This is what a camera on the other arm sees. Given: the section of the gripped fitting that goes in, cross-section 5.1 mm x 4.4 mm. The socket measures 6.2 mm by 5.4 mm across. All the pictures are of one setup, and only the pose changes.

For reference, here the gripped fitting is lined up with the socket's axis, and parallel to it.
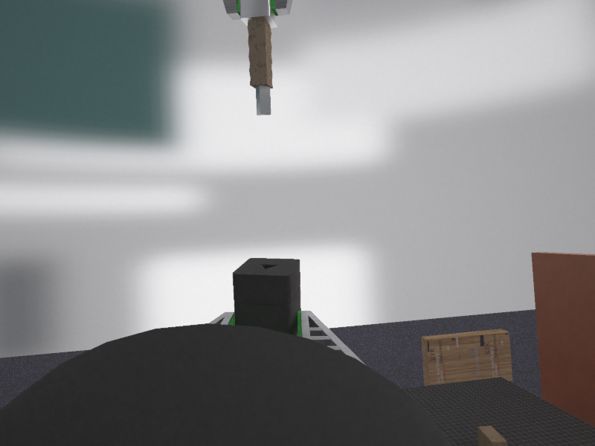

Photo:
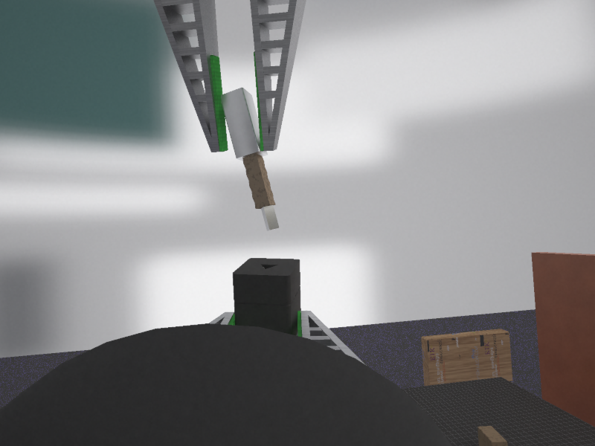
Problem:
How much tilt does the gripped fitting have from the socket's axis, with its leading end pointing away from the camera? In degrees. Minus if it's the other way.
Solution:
-11
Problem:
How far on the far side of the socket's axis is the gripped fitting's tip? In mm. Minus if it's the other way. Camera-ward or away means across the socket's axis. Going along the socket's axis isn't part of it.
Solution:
9.2
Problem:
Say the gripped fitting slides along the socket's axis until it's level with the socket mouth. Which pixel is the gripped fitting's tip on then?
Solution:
(272, 259)

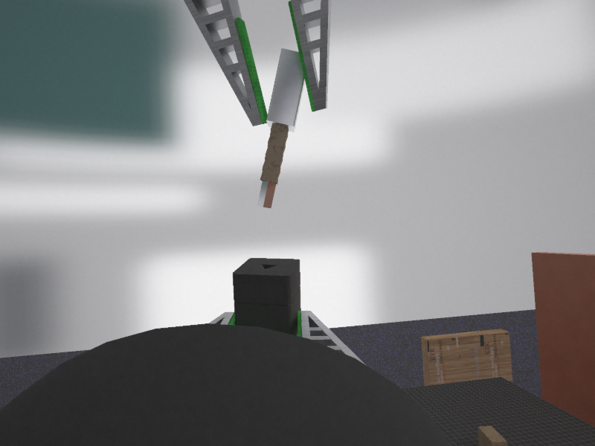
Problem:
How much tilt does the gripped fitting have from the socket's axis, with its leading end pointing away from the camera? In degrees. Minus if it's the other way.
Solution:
-6
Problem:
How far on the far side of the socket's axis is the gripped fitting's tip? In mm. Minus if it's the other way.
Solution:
1.1
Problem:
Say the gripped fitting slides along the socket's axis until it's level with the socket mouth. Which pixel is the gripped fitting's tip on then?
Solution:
(265, 265)

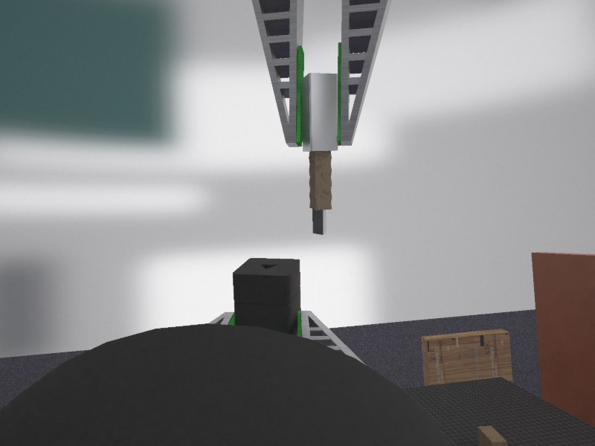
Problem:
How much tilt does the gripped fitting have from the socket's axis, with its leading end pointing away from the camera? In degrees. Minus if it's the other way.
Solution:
0
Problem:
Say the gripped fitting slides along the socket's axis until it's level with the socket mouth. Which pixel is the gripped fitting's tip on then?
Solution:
(321, 264)
